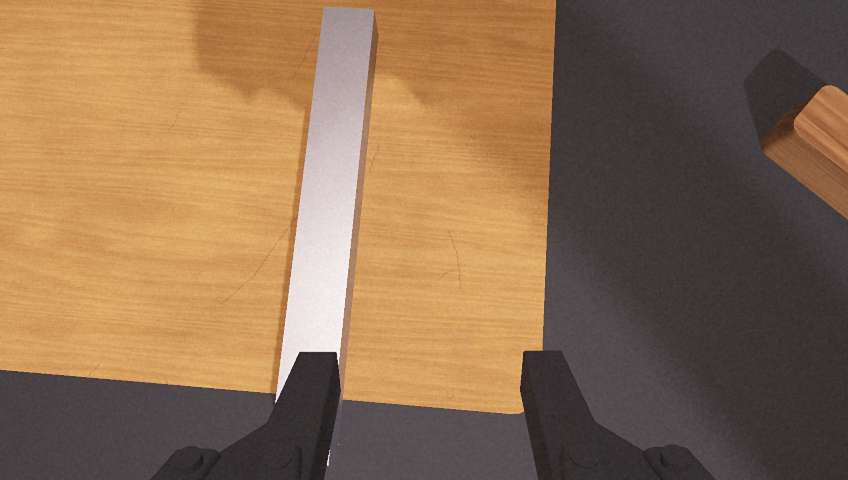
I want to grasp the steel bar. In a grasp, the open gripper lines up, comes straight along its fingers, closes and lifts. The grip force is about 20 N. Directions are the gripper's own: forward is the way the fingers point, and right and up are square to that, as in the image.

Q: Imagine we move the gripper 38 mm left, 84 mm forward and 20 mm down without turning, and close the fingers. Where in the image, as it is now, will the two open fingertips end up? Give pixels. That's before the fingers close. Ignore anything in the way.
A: [271, 259] and [380, 259]

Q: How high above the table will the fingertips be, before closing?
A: 12 mm

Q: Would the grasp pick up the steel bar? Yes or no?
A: Yes
